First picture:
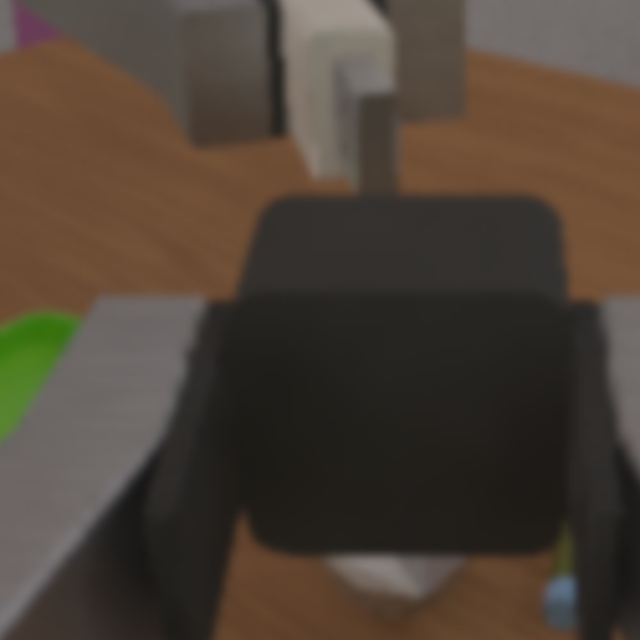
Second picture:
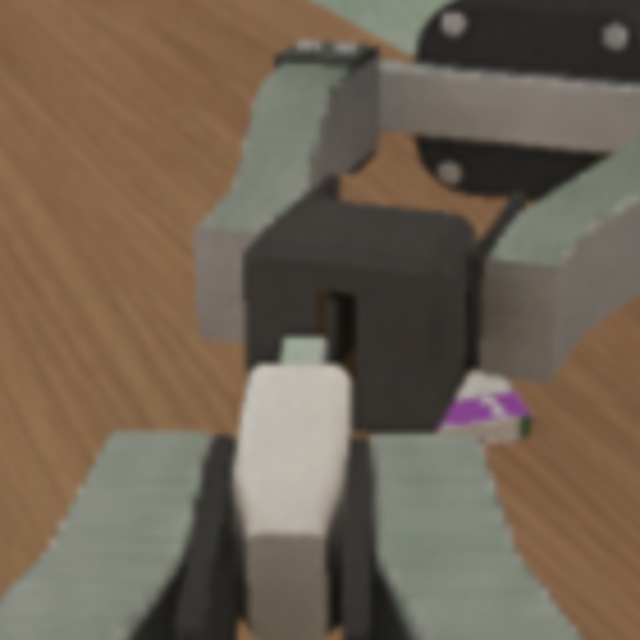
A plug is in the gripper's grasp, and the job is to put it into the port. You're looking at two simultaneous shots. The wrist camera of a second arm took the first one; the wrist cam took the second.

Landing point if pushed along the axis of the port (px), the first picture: (360, 254)
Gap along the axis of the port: 24.0 mm
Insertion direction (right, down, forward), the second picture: [0.30, -0.40, 0.87]

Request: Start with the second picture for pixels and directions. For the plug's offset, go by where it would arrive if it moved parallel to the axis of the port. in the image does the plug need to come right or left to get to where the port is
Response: left

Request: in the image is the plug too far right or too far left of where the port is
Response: too far right
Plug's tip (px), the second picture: (306, 386)
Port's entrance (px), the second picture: (335, 337)
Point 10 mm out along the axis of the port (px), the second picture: (309, 369)
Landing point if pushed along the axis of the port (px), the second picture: (371, 306)

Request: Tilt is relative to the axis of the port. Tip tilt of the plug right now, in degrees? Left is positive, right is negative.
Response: +17°
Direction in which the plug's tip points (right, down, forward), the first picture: [0.29, 0.40, -0.87]
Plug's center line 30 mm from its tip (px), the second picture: (291, 538)
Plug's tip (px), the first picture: (378, 145)

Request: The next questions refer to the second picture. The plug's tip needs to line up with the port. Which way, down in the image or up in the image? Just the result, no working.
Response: Down

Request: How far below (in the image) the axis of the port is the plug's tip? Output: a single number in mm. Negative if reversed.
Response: -4.9
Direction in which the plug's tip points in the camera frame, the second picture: [0.01, -0.44, 0.90]
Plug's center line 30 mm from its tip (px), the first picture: (321, 55)
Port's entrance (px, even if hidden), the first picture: (414, 303)
